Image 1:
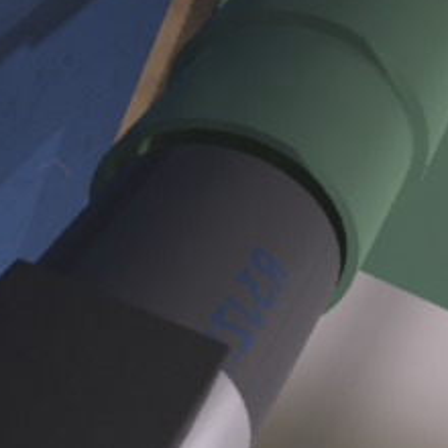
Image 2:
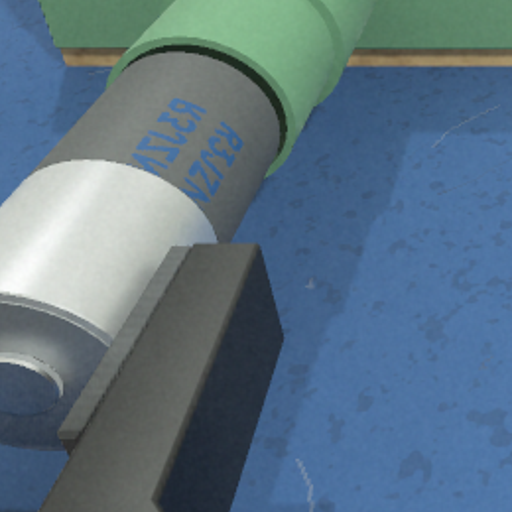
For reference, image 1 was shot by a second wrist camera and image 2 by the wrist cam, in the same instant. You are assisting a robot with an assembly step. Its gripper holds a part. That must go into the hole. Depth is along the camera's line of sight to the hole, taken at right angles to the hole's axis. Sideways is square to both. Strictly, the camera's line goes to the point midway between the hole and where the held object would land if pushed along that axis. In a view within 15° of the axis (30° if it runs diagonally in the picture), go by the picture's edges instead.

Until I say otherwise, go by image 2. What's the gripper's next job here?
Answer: It's lined up and straight, so guide it straight in.
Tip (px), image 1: (222, 242)
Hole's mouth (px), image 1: (226, 231)
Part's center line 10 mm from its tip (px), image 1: (184, 296)
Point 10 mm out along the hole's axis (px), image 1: (189, 284)
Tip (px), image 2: (196, 121)
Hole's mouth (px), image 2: (201, 116)
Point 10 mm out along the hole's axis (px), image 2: (176, 153)
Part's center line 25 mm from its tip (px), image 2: (125, 225)
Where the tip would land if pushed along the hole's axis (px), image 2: (201, 115)
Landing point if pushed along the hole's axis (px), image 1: (228, 232)
